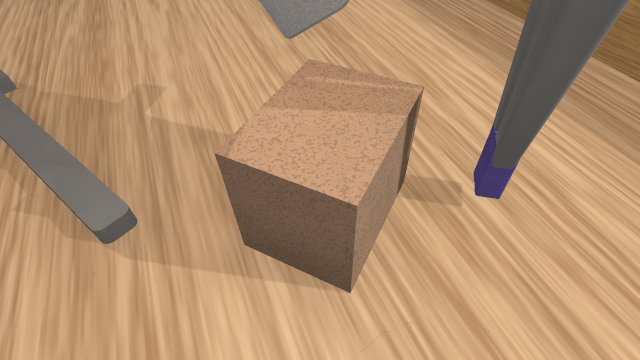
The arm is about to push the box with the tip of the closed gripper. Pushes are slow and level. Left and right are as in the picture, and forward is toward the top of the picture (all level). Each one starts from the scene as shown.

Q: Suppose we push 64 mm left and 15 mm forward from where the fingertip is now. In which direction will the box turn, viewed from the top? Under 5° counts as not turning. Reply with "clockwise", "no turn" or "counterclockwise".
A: counterclockwise

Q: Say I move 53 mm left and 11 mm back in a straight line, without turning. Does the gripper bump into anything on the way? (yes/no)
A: yes

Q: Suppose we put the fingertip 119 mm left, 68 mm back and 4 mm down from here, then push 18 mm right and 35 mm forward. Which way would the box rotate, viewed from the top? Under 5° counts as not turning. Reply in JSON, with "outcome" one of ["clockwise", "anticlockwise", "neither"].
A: {"outcome": "neither"}

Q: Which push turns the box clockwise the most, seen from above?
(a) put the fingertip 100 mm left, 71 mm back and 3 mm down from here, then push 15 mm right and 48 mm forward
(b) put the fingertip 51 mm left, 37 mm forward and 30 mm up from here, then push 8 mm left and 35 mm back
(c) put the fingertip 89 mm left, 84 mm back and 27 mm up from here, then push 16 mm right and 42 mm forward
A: (b)
